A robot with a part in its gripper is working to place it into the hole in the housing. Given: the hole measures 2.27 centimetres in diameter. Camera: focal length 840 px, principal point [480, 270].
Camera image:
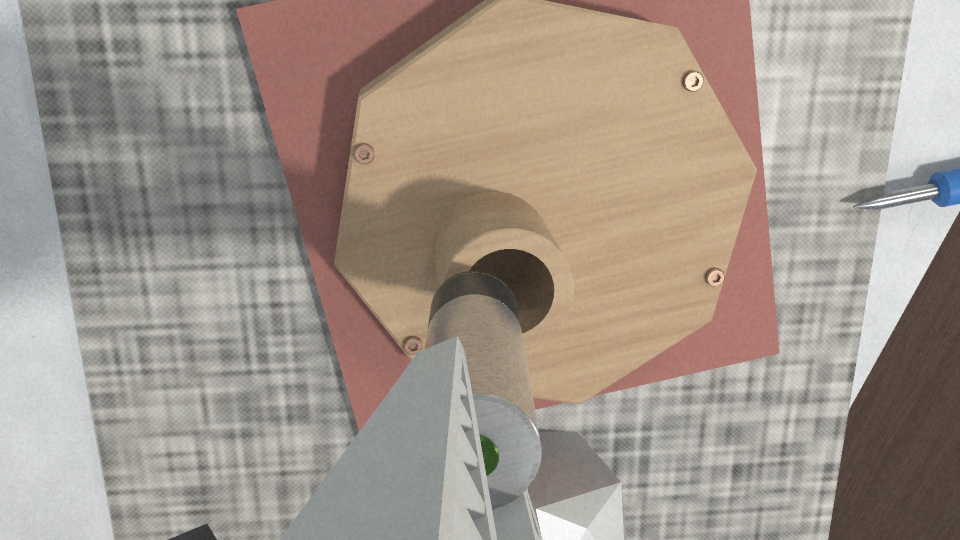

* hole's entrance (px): [508, 293]
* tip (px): [474, 312]
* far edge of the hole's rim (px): [519, 334]
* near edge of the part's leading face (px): [462, 271]
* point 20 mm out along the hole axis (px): [519, 326]
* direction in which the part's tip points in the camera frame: [-0.01, -0.28, 0.96]
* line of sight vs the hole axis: 22 degrees
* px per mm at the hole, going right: 4.1
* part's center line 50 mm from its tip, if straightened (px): [498, 415]
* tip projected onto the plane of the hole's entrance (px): [473, 309]
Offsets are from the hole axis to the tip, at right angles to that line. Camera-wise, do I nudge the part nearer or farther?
nearer
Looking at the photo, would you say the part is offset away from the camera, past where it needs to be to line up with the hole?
Yes
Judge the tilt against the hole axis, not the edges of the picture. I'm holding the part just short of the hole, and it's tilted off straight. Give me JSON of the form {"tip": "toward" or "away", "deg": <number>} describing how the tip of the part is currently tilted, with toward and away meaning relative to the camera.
{"tip": "away", "deg": 5}
